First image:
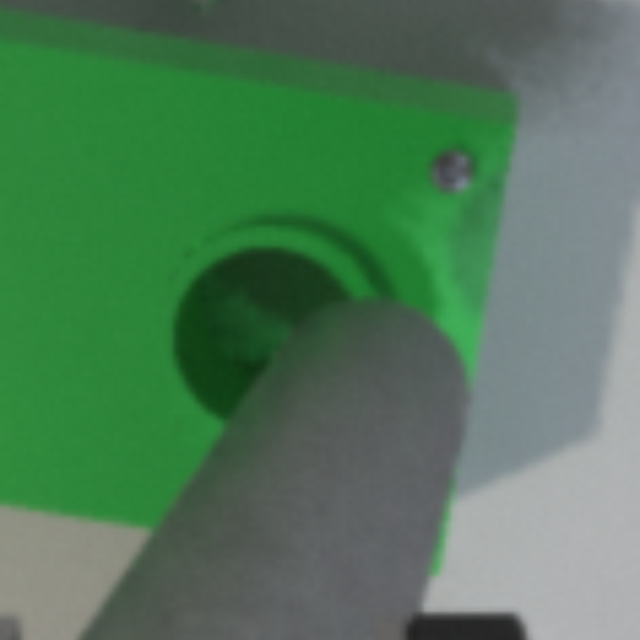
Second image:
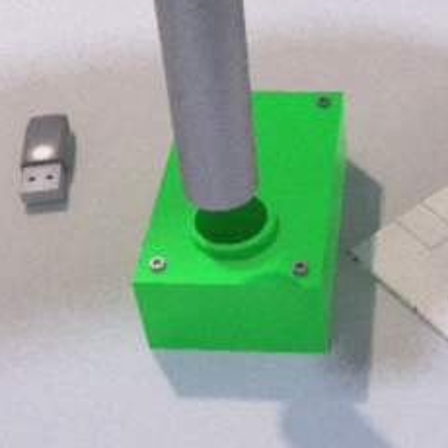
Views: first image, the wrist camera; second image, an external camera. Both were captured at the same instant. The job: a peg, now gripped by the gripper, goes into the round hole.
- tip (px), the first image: [369, 396]
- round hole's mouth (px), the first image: [269, 341]
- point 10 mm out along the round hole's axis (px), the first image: [258, 363]
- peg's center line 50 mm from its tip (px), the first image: [304, 540]
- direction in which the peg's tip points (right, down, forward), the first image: [0.06, -0.22, 0.97]
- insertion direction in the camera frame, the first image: [0.03, -0.26, 0.97]
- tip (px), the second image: [220, 184]
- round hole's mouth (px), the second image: [231, 217]
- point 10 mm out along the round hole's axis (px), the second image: [226, 190]
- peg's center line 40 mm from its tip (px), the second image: [204, 45]
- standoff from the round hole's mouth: 23 mm
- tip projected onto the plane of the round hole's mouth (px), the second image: [231, 249]
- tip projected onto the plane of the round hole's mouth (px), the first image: [383, 342]
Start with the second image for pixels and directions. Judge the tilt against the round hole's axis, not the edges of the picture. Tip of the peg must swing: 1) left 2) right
2
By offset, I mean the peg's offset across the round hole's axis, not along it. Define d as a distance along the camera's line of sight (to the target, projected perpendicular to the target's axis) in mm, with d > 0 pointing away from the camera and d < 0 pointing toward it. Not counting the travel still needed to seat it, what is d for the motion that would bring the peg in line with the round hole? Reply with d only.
11
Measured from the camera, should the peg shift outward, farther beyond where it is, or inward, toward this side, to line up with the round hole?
Outward
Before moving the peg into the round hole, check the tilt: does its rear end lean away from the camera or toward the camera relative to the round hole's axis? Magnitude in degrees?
away, 2°
